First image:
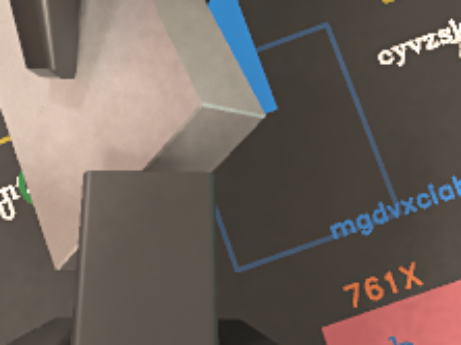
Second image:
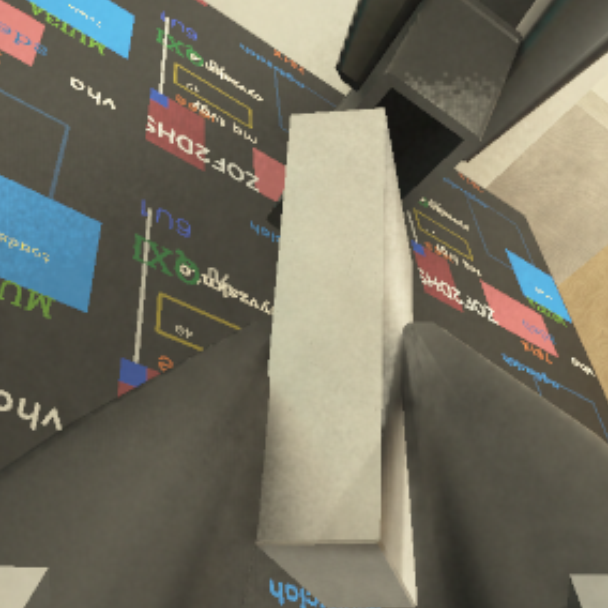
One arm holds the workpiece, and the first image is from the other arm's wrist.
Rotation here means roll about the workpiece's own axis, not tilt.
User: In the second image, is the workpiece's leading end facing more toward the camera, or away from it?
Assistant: away
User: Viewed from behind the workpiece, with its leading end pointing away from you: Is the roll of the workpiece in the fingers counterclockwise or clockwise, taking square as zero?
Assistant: counterclockwise
